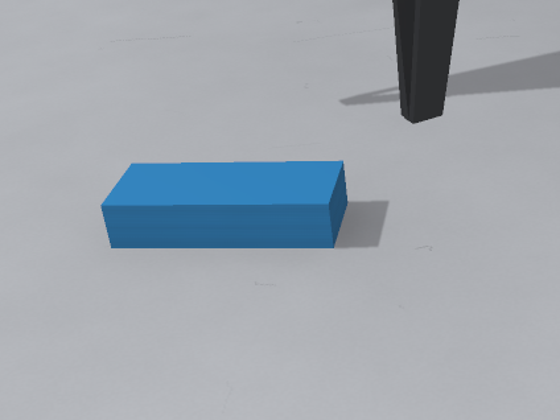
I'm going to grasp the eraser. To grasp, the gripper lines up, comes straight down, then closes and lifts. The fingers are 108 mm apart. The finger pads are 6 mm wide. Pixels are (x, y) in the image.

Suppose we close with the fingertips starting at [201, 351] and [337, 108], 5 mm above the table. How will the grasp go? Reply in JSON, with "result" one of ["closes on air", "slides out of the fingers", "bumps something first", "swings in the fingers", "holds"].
{"result": "holds"}
